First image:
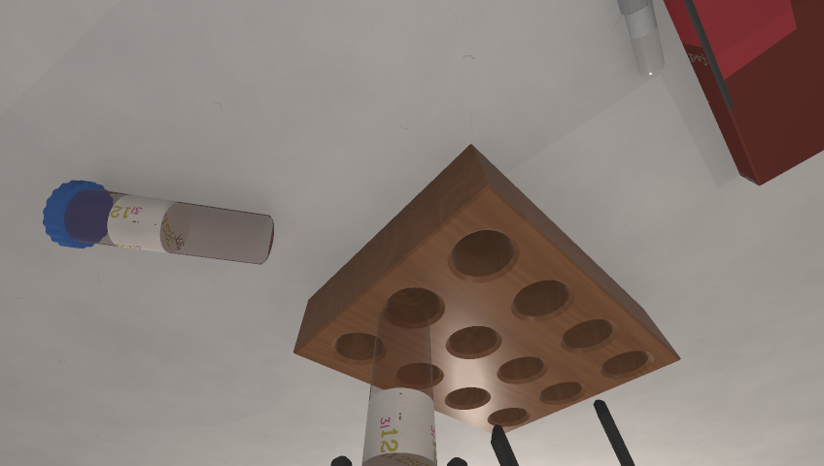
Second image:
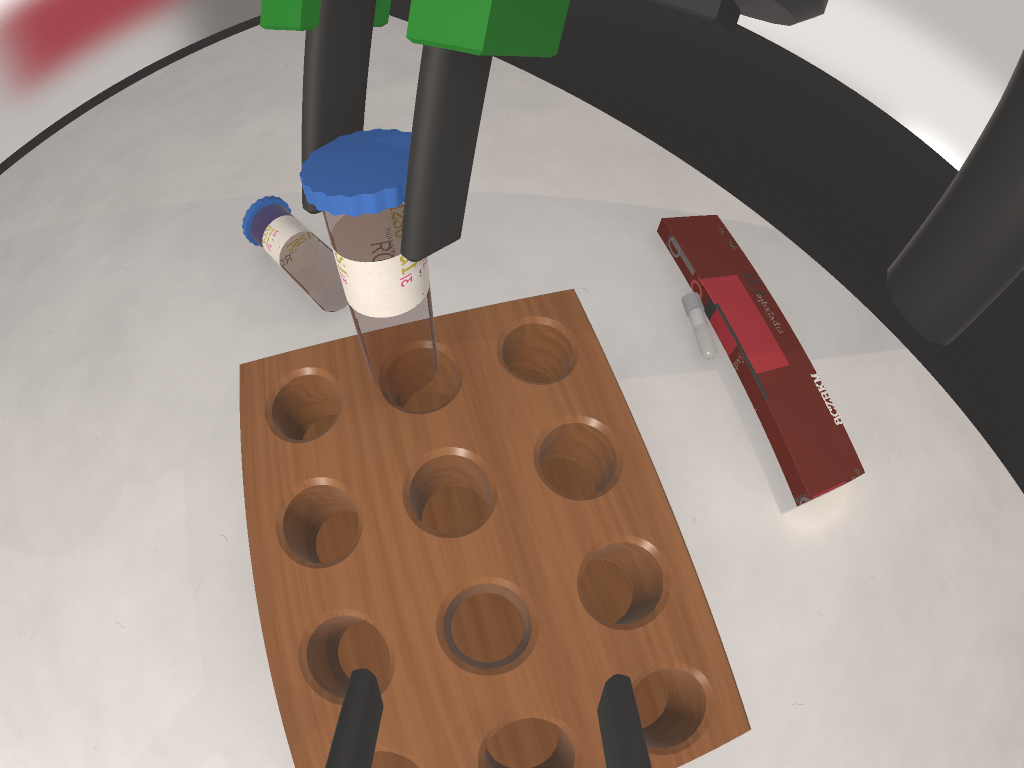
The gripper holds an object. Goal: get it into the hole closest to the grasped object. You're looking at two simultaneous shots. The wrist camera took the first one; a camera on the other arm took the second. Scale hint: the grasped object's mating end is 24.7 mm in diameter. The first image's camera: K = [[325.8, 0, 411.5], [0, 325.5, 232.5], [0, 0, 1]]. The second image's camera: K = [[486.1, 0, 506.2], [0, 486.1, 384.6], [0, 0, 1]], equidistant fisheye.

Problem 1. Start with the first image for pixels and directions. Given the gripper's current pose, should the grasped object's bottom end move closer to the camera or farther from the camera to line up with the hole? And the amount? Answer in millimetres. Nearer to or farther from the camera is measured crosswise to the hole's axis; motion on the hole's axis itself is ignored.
2.2 mm closer

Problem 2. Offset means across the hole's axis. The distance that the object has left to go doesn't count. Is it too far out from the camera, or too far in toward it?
Too far out from the camera, 2.2 mm.

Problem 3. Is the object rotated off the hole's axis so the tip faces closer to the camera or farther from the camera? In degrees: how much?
3 deg farther

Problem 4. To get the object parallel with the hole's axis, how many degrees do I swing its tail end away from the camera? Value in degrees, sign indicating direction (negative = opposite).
3

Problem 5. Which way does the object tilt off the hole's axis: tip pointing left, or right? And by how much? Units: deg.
2 deg right

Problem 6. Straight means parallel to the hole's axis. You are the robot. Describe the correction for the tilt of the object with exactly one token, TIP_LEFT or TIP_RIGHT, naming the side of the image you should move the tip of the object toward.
TIP_LEFT

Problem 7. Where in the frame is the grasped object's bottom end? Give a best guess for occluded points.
(403, 320)

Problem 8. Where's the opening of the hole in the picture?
(413, 309)

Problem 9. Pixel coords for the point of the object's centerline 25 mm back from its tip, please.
(402, 367)

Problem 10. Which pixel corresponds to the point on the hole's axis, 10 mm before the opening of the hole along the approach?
(414, 326)

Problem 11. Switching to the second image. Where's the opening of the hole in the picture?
(420, 375)

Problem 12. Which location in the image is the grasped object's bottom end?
(404, 367)

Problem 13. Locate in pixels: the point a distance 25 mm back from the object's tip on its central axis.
(394, 321)

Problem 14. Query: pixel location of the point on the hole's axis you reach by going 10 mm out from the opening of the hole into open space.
(417, 360)

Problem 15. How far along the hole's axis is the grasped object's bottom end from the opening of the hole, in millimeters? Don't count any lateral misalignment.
4.6 mm

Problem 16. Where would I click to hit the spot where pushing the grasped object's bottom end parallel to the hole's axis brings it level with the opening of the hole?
(405, 373)

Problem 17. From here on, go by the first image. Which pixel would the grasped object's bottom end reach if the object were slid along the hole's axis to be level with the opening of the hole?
(403, 312)

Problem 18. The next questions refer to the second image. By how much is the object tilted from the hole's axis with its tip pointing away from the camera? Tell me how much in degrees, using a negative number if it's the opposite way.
-3

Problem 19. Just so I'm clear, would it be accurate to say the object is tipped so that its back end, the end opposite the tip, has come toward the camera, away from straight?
No
